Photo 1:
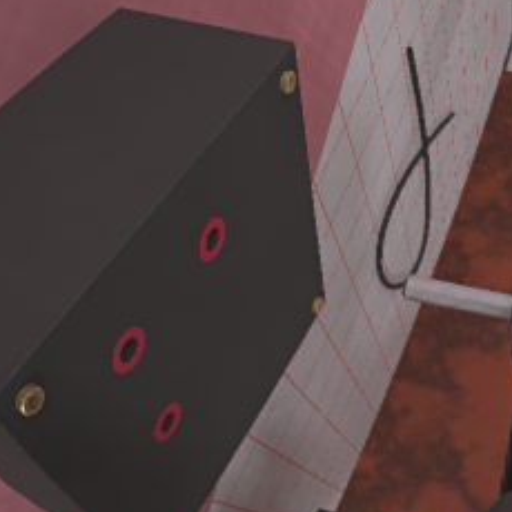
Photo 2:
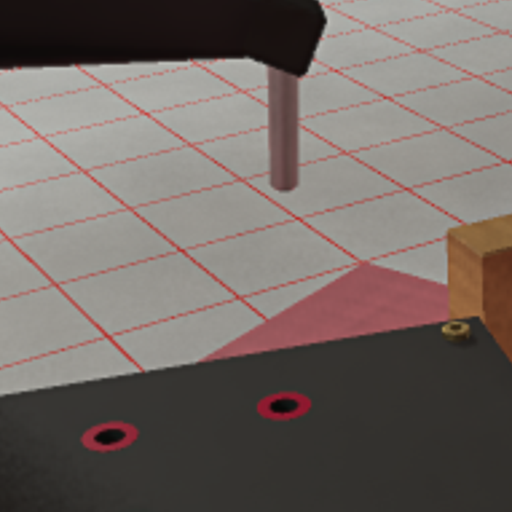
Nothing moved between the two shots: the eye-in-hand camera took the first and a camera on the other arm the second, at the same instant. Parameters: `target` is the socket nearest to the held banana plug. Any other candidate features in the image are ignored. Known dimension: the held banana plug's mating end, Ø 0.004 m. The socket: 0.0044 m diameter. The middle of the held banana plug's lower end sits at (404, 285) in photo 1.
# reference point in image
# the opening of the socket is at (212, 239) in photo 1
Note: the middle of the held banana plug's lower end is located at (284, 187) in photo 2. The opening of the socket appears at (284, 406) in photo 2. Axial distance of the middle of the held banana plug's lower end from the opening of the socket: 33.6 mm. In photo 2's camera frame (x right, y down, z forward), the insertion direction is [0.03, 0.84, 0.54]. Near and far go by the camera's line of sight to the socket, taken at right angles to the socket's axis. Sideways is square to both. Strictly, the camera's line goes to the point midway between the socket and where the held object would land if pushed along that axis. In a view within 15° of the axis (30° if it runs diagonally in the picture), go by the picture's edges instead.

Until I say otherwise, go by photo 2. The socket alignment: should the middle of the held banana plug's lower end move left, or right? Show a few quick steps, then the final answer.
Tip at (284, 187), socket at (284, 406)
Gap along the axis ≈ 33.6 mm
Pushed straight in, it lands at (304, 403)
Its miss has a component of 21.0 px right
Scale that way ≈ 6.87 px/mm
Offset = 21.0 / 6.87 = 3.1 mm
Answer: Left
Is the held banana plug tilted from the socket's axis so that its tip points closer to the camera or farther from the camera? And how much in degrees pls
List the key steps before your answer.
If it were straight, the held banana plug would be seen about 68° from end-on
It's seen about 68° from end-on
Its back end leans 68 - 68 = 0°
Answer: 0 degrees
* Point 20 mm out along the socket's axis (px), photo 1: (317, 275)
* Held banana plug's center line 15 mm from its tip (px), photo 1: (497, 305)
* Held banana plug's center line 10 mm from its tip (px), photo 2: (283, 116)
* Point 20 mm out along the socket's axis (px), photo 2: (271, 282)
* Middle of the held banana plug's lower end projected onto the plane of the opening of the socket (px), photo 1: (221, 228)
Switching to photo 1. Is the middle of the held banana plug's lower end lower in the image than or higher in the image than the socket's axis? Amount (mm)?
Higher, 2.4 mm
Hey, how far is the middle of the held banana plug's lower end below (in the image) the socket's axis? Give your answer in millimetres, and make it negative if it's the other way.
-2.4
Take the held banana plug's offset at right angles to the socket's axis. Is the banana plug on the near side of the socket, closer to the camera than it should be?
No
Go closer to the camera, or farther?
Closer.
